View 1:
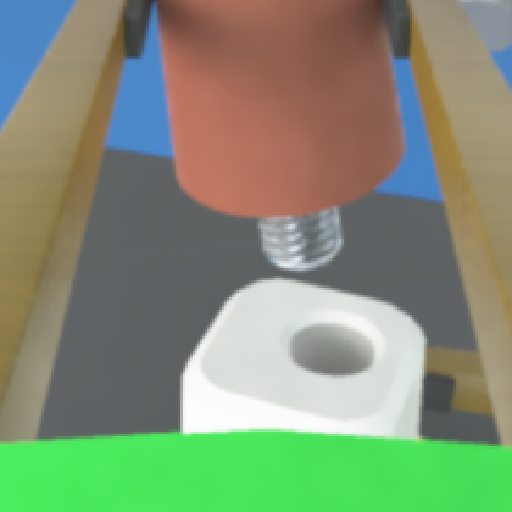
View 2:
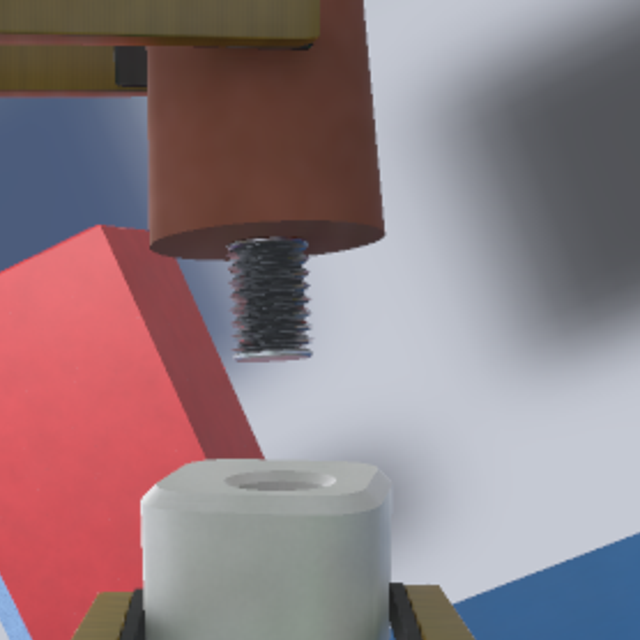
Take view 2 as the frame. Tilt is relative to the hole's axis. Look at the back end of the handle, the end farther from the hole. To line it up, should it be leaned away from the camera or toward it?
Toward it
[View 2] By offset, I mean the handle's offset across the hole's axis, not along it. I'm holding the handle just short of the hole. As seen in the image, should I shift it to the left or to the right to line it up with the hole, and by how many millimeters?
To the right, 0.7 mm
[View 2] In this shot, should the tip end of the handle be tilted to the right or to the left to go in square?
It should be tilted to the left.
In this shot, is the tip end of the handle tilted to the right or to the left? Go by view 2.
It's tilted to the right.
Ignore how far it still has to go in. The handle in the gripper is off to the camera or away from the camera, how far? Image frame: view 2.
Away from the camera, 4.2 mm.
